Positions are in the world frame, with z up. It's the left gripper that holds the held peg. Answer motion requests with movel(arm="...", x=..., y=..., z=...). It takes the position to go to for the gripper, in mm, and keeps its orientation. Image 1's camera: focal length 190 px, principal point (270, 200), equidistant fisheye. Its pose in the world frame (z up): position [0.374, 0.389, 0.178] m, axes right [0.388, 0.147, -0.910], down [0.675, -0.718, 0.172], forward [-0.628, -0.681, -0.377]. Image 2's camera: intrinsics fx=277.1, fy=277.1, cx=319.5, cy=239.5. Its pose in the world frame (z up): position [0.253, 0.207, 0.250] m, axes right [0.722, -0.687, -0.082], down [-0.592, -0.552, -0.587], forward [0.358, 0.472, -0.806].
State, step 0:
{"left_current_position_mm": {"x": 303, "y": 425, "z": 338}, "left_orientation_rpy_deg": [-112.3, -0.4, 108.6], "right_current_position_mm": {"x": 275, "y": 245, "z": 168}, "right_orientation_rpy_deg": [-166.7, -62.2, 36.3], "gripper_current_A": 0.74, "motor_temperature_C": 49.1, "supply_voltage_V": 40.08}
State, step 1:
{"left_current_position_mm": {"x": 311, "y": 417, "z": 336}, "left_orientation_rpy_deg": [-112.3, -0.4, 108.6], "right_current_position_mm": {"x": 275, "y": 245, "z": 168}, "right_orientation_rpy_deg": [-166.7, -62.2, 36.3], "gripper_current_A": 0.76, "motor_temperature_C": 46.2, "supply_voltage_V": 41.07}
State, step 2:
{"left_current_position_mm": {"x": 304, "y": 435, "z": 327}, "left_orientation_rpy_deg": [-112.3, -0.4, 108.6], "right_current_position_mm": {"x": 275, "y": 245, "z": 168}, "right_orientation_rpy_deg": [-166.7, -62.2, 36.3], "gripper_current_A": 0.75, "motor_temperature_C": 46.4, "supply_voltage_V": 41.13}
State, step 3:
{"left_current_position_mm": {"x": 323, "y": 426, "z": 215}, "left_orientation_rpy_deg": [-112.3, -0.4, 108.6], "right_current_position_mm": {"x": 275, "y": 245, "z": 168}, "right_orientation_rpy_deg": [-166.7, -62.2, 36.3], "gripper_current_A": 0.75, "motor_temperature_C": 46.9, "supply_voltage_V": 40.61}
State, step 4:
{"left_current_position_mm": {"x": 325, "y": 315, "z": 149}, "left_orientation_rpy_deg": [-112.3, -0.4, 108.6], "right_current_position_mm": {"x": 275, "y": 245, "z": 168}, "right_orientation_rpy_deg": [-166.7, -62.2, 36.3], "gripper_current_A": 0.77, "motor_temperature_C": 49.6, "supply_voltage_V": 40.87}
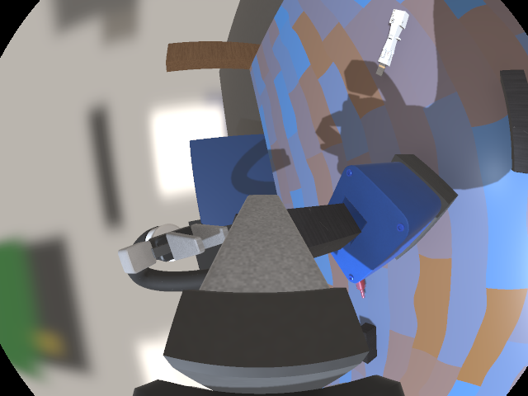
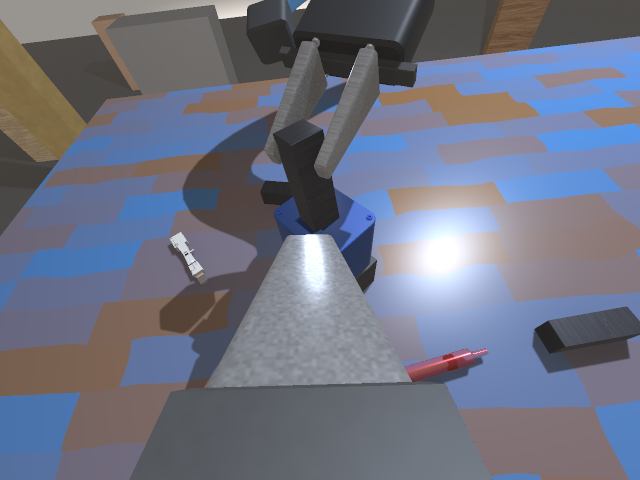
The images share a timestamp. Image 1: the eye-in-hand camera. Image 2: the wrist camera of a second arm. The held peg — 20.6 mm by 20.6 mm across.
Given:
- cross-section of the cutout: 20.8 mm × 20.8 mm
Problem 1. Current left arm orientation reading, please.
[-112.3, -0.4, 108.6]
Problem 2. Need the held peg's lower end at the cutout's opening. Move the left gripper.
movel(arm="left", x=324, y=318, z=146)
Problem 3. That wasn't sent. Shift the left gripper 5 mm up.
movel(arm="left", x=325, y=315, z=154)
